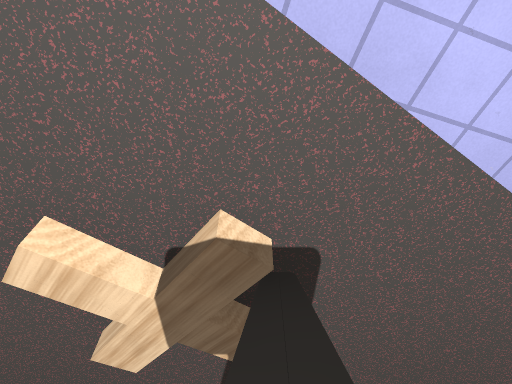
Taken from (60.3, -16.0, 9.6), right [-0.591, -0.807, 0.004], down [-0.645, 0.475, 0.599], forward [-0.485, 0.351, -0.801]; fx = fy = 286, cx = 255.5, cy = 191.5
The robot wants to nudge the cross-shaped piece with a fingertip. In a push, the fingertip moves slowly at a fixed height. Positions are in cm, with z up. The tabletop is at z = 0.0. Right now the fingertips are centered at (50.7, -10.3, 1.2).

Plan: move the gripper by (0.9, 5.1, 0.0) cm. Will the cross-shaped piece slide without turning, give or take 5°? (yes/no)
no
